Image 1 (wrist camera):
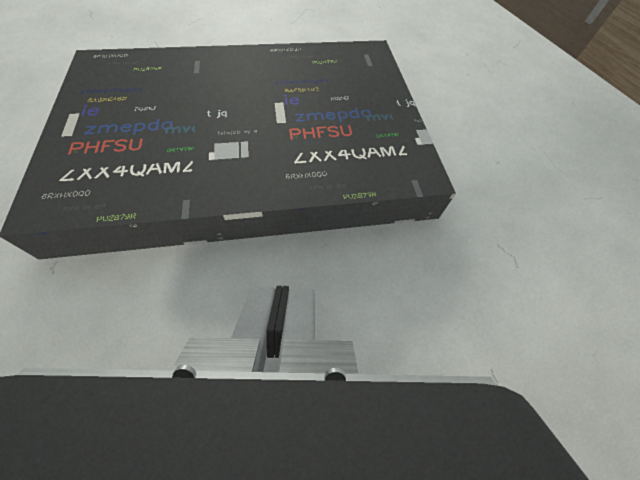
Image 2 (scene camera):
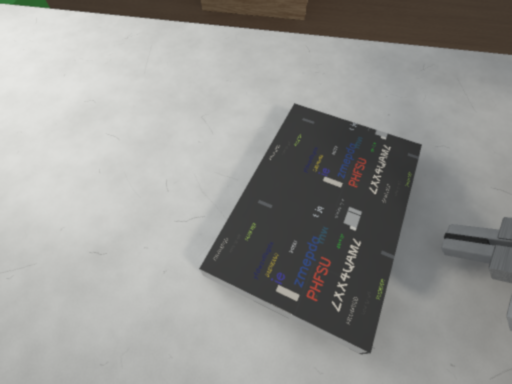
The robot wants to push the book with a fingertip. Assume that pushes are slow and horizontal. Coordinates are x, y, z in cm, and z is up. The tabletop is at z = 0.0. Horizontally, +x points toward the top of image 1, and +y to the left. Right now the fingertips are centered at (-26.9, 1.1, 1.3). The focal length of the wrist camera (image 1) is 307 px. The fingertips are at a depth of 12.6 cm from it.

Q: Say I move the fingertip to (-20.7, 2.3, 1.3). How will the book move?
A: It slides along with almost no turn.

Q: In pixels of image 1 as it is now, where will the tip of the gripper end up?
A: (267, 179)

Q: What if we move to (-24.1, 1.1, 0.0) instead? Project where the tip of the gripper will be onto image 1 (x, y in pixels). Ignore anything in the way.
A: (287, 250)

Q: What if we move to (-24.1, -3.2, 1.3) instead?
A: (381, 239)

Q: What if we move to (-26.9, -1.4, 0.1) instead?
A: (340, 307)
